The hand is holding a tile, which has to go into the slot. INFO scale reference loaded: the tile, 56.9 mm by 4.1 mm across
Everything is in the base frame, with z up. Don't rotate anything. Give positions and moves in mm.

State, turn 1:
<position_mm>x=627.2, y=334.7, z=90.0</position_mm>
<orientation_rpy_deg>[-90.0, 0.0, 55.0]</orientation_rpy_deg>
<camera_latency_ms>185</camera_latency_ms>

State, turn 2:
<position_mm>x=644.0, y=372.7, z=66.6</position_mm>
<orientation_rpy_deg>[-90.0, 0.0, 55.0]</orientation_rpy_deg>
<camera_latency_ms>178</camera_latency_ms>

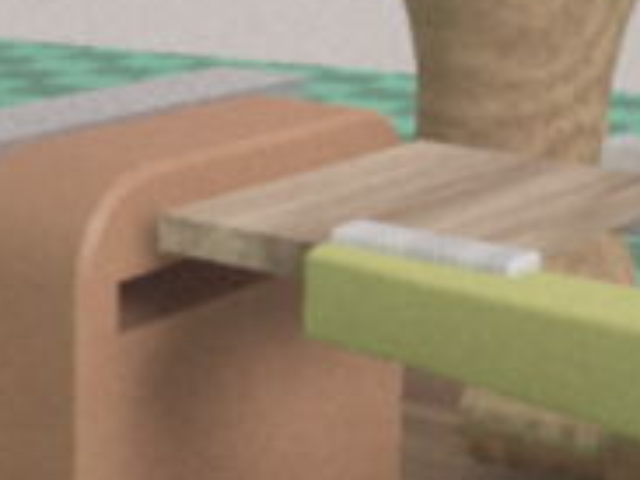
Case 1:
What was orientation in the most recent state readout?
[-90.0, 0.0, 55.0]
